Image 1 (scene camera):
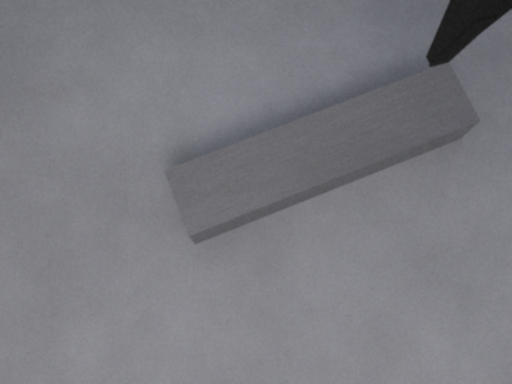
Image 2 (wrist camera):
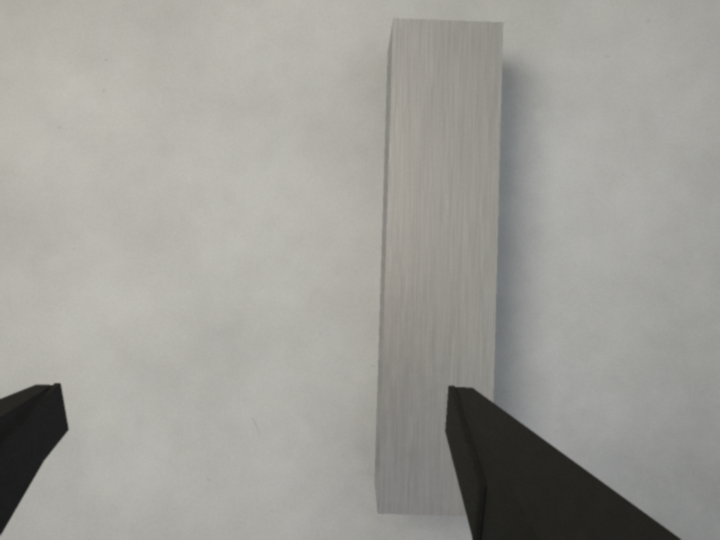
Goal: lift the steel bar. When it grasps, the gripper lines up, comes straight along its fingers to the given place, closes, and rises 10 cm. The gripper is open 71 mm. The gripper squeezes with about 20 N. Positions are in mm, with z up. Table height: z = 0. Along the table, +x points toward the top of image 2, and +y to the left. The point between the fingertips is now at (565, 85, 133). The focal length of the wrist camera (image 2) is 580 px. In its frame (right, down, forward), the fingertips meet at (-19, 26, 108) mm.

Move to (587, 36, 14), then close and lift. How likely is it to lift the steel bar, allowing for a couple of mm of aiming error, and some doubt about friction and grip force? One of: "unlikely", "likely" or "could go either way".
could go either way
